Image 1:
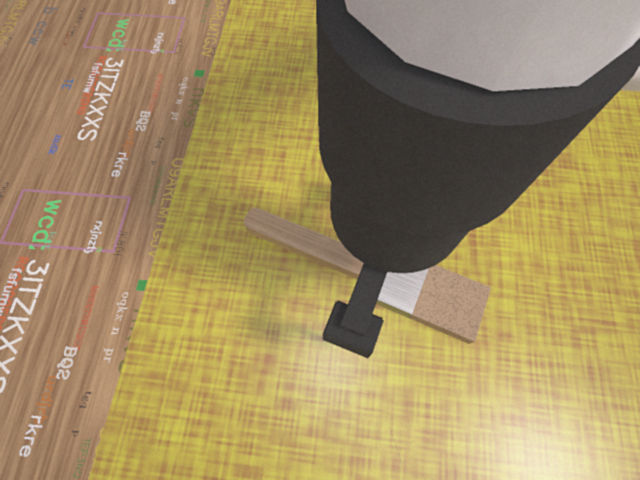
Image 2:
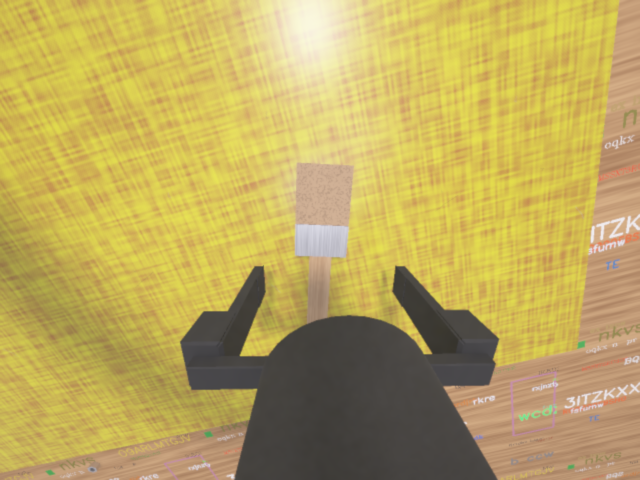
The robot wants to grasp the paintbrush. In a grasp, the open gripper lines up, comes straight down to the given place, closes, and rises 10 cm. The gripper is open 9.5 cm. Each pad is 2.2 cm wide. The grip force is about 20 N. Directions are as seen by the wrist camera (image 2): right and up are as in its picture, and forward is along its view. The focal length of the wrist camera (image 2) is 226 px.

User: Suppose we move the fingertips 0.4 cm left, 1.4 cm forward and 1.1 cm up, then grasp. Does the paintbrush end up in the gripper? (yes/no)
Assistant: no

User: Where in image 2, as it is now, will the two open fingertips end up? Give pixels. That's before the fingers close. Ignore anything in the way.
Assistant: [263, 261] and [382, 261]

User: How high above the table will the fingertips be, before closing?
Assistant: 1.6 cm
